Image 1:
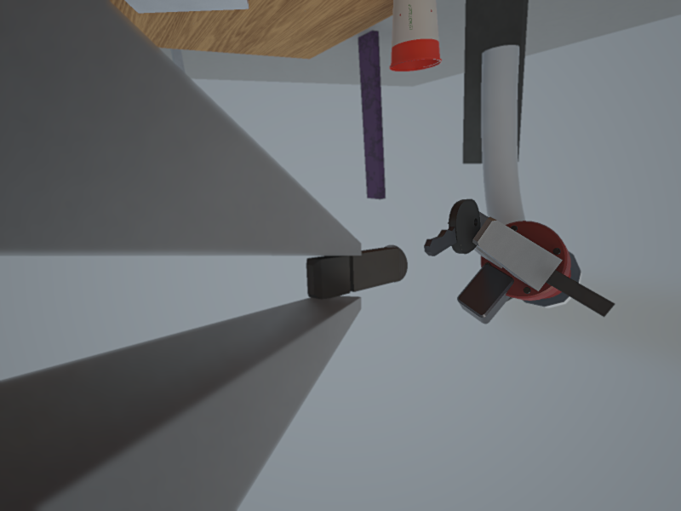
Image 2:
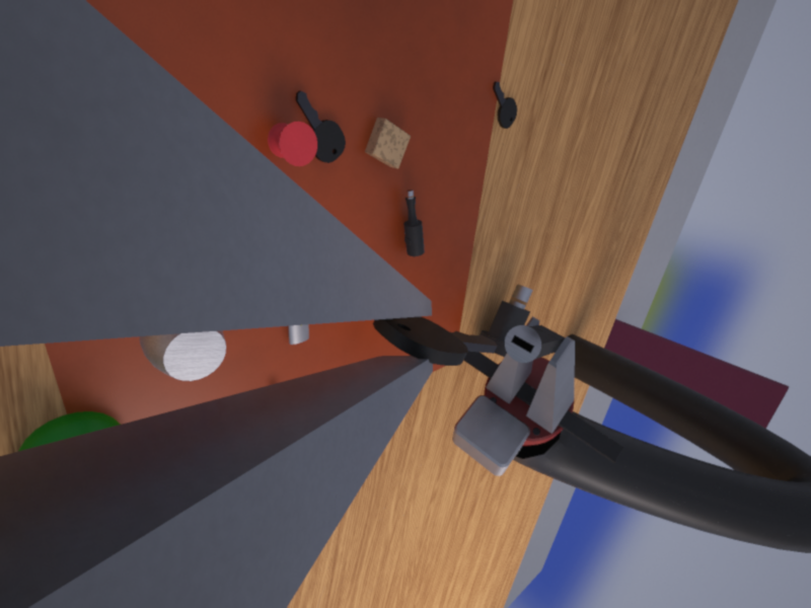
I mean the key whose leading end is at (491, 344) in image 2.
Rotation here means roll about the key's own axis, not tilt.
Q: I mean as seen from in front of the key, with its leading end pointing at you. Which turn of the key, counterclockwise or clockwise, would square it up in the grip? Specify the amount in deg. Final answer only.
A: Clockwise, 27 degrees
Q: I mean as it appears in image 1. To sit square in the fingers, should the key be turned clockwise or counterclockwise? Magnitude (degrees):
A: Clockwise, 27 degrees
